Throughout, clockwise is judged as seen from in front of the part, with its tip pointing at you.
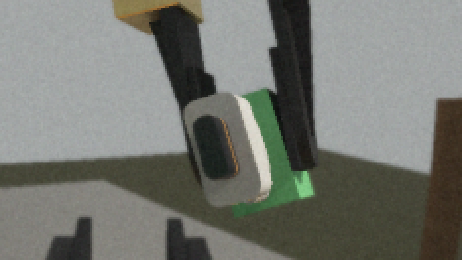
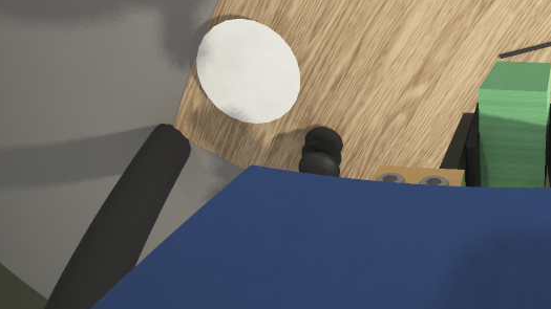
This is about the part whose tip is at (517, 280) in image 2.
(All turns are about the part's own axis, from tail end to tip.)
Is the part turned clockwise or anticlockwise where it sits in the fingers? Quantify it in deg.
6 degrees anticlockwise
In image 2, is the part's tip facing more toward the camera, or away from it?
Away
